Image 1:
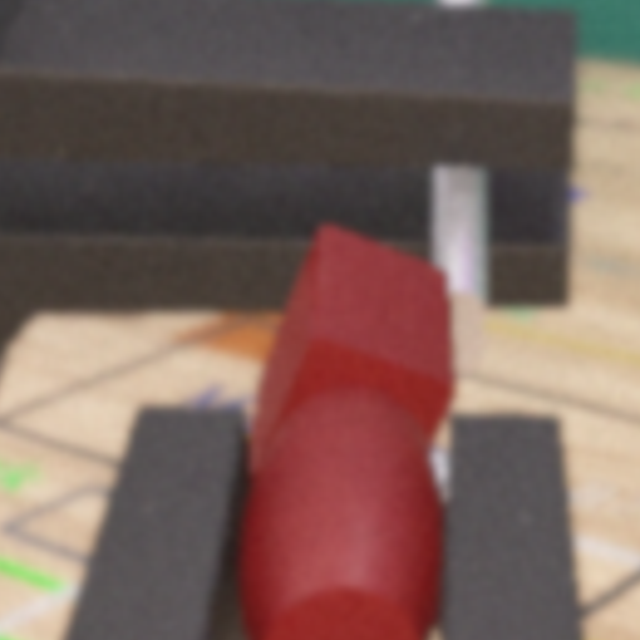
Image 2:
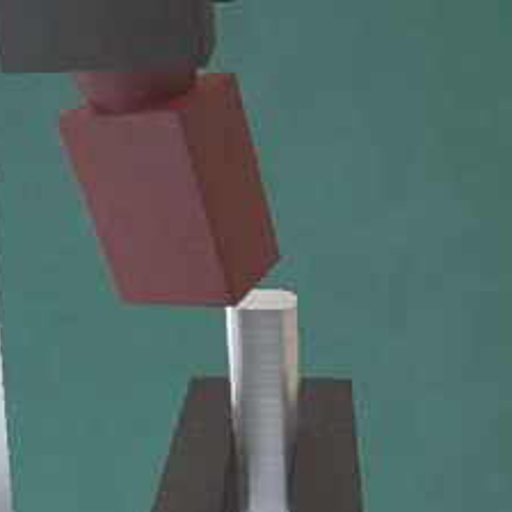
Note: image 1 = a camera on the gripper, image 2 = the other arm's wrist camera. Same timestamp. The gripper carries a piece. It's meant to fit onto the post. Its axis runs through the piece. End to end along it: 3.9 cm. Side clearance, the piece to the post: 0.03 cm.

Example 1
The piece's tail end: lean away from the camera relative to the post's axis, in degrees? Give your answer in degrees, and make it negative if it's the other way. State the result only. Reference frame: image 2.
4

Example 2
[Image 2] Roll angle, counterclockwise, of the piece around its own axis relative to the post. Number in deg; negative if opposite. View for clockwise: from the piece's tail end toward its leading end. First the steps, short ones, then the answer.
Across its leading end, its midline runs from (145, 280) to (261, 283)
Matched to the post, that would run from (134, 293) to (269, 269)
So it's rolled about 23° clockwise
Final answer: -23

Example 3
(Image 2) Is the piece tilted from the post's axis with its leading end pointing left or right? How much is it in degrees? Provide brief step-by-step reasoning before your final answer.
Leading end at (201, 281)
10 mm back along its center line: (169, 177)
If it were straight, that would be at (193, 176)
The difference has a component of 23.8 px left
At about 12.0 px/mm, that's 23.8 / 12.0 = 2.0 mm
Its tail end leans asin(2.0 / 10) = 12° that way, so its leading end points right
Final answer: 12° right

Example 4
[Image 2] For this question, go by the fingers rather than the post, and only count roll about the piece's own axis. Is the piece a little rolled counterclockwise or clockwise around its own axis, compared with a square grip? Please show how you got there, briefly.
Across its leading end, its midline runs from (145, 280) to (261, 283)
Square in the fingers, that would run from (135, 293) to (269, 270)
So it's rolled about 22° clockwise
Final answer: clockwise

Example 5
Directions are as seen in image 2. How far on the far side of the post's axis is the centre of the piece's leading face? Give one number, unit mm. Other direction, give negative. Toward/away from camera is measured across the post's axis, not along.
-6.3
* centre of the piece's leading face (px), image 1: (352, 328)
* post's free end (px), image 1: (459, 333)
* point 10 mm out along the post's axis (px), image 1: (458, 424)
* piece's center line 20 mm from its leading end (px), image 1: (346, 475)
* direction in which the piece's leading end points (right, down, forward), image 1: [0.00, -0.47, 0.88]
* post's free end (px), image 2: (261, 299)
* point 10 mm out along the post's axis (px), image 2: (257, 206)
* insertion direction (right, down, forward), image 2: [0.01, 0.81, 0.59]
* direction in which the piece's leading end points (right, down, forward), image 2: [0.22, 0.82, 0.54]
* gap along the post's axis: 5.8 mm
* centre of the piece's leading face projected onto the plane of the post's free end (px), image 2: (205, 336)
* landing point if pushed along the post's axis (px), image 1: (356, 277)
